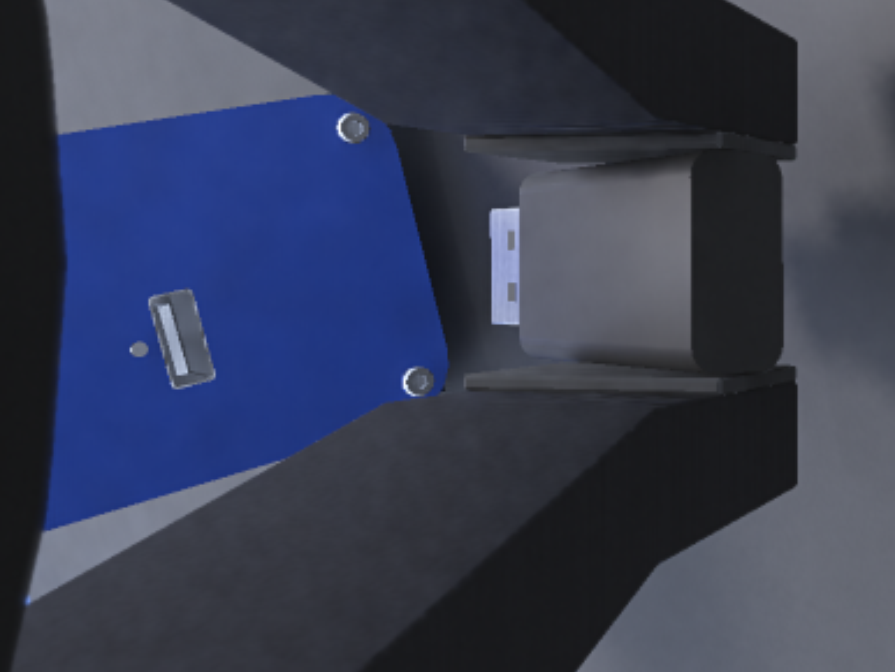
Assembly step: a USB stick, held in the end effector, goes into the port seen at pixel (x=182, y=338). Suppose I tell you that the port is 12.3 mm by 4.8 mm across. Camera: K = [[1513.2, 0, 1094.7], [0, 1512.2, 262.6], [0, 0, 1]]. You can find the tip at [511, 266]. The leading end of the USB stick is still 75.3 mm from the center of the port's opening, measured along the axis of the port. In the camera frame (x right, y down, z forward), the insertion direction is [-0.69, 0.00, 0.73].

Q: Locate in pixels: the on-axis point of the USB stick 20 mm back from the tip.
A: [594, 264]

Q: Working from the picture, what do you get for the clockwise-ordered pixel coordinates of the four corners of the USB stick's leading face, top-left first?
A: [489, 209], [532, 210], [533, 323], [490, 324]

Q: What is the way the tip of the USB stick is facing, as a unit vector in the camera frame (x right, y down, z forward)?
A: [-0.68, 0.01, 0.73]

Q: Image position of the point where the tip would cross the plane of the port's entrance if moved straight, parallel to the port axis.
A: [294, 268]

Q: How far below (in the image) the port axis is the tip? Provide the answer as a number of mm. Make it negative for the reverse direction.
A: -9.6

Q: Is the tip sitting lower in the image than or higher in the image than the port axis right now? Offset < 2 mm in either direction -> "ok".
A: higher

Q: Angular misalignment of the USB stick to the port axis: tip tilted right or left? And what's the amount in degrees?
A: 0.7° right

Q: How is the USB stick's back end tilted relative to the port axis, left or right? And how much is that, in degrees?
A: 0.7° left

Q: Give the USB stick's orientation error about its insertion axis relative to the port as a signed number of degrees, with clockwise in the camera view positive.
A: 13.6°

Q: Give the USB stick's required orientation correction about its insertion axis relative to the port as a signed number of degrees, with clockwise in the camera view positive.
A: -13.6°

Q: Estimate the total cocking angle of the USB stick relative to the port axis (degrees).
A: 0.8
